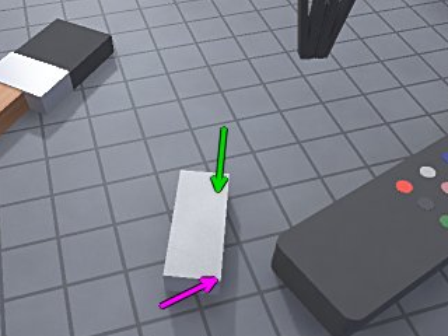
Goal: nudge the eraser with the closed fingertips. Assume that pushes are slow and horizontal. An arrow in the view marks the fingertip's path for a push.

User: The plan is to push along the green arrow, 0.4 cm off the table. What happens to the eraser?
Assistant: It slides along with almost no turn.
